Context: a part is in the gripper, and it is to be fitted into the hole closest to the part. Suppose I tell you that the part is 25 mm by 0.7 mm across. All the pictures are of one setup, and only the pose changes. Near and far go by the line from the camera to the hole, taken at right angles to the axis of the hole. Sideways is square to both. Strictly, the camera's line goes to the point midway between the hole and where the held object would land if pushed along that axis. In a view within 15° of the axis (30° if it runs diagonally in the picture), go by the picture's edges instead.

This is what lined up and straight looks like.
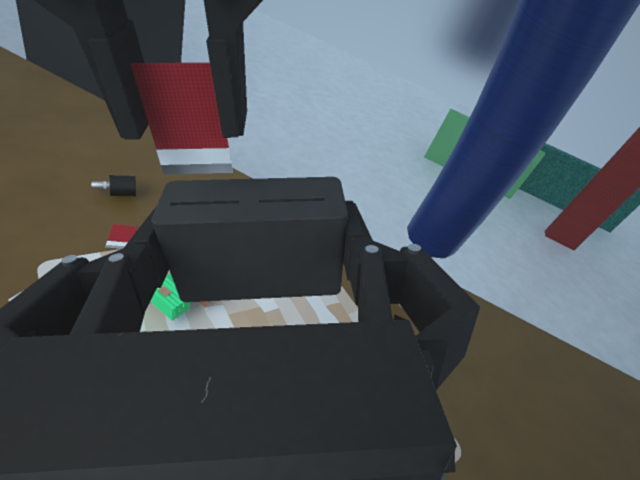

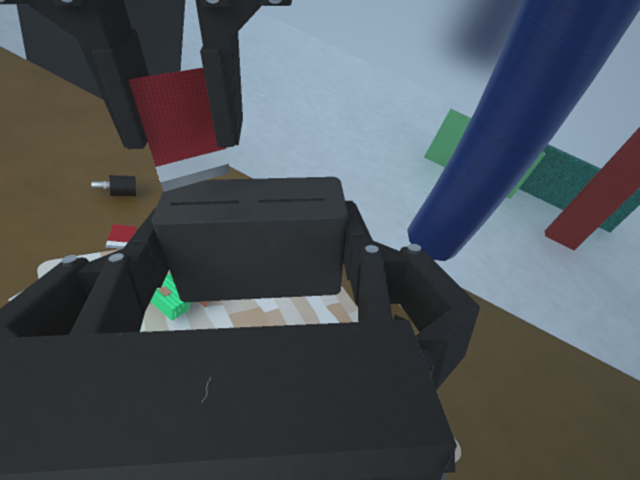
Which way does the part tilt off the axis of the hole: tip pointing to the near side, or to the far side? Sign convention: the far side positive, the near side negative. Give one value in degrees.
0.0
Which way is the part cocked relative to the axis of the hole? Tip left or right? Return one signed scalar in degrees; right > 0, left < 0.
0.0
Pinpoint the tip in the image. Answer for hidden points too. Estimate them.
(197, 181)
